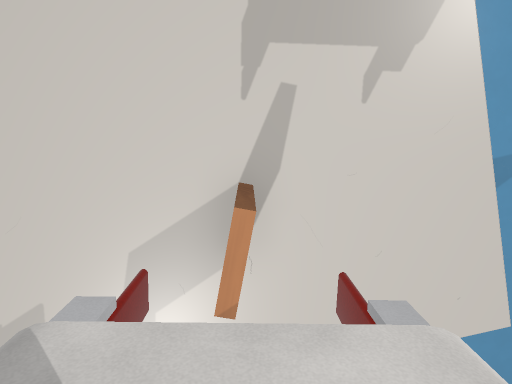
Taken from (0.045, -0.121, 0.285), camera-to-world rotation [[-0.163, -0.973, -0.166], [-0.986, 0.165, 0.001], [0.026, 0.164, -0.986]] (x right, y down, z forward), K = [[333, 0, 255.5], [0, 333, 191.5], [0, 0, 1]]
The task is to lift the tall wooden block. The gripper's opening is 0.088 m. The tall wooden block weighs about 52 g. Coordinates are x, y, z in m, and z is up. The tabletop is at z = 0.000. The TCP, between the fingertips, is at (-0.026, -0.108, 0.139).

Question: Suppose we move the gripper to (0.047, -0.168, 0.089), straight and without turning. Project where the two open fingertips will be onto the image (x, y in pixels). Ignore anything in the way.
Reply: (250, 117) and (400, 121)

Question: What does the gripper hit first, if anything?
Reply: Nothing

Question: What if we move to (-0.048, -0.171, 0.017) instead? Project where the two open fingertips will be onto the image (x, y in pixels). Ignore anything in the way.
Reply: (271, 236) and (375, 238)

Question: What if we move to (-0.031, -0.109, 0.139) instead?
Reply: (154, 301) and (341, 304)

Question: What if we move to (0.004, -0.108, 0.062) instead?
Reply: (172, 199) and (301, 202)
